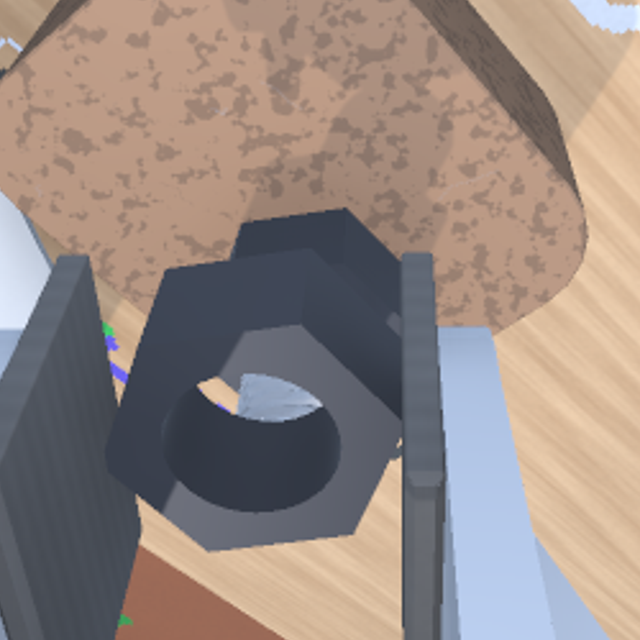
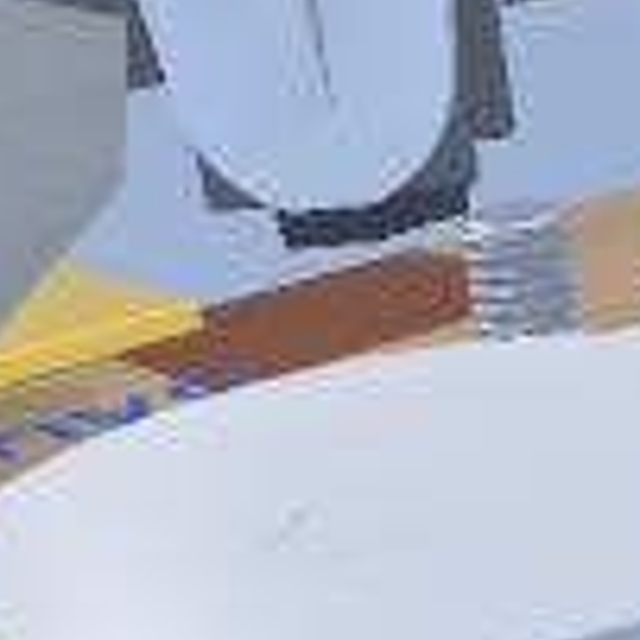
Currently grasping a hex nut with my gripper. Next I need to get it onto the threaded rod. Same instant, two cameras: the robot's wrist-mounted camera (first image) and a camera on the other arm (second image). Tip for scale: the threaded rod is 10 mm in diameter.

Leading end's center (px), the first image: [266, 358]
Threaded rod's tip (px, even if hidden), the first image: [293, 472]
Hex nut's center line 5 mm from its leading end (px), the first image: [258, 407]
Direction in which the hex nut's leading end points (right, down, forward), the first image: [0.01, -0.47, 0.88]
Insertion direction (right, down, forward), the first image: [0.01, -0.53, 0.85]
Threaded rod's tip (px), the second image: [510, 212]
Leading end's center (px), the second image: [379, 221]
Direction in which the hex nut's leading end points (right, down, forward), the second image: [0.18, 0.88, 0.43]
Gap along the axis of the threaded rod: 0.07 cm
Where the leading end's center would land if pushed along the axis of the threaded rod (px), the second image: [381, 229]
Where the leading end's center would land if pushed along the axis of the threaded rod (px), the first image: [267, 351]

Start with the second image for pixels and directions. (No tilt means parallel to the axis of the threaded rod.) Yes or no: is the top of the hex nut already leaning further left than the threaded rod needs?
yes

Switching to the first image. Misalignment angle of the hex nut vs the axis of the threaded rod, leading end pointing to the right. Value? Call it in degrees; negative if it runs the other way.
1
